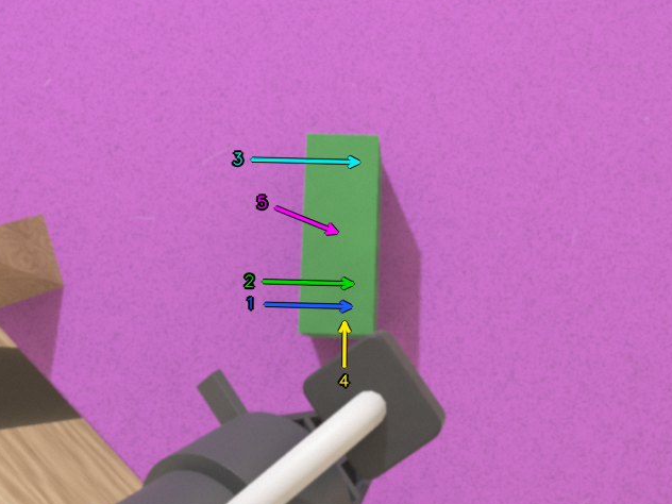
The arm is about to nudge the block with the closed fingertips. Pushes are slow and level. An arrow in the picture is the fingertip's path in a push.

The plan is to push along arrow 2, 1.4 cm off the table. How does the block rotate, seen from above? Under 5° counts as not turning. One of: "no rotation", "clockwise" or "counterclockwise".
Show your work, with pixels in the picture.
The push goes from (263, 281) to (351, 283).
In the picture, it goes mostly right.
The center of mass is at (343, 240). Projected to the push's height, it's at (345, 245).
The push's line passes below the center of mass.
Pushing right, below the center of mass, turns it counterclockwise.
Answer: counterclockwise
